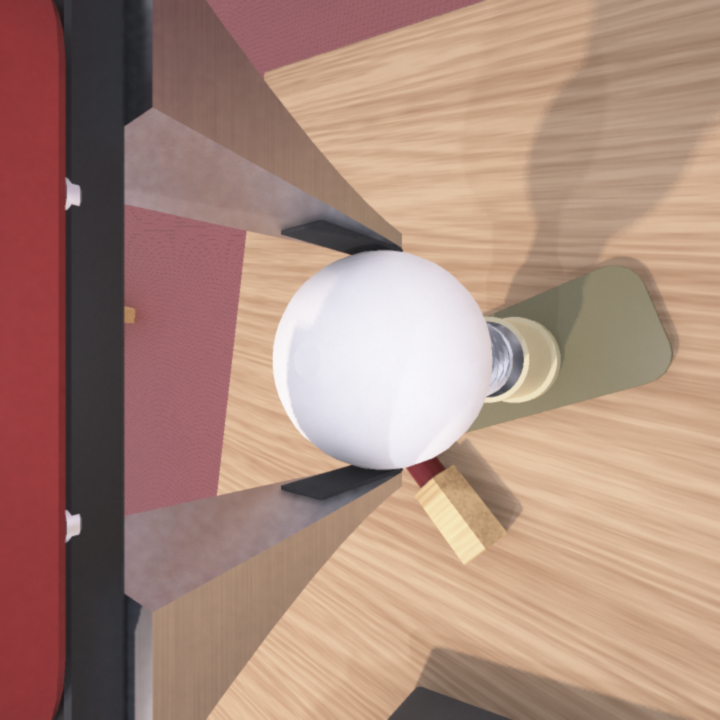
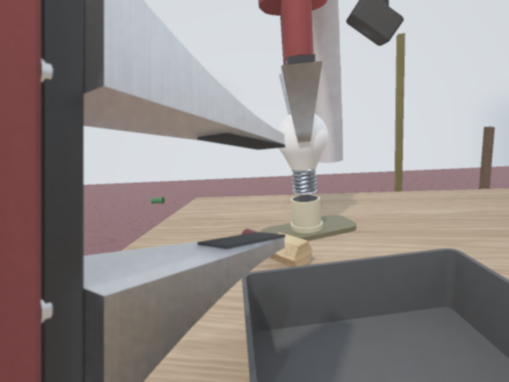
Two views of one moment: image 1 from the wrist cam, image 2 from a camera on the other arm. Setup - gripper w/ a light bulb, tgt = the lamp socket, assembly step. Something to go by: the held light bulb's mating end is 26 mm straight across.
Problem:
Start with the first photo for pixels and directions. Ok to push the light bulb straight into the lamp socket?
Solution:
Yes. It's lined up and straight, so guide it straight in.
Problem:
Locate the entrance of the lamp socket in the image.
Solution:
(485, 359)
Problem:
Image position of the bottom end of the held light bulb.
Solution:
(477, 360)
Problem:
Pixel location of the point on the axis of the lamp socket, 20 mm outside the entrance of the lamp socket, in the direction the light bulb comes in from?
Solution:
(460, 359)
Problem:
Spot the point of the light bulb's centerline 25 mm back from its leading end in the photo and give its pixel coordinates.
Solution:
(443, 360)
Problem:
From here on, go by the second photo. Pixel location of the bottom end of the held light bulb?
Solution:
(304, 192)
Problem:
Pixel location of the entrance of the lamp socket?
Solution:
(305, 198)
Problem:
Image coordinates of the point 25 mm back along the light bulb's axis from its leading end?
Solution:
(303, 168)
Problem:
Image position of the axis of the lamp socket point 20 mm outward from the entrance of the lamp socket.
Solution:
(304, 179)
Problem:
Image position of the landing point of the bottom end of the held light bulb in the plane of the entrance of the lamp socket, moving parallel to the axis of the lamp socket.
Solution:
(305, 198)
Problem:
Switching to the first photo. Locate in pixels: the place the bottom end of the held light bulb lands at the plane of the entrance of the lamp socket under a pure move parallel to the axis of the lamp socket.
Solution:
(485, 360)
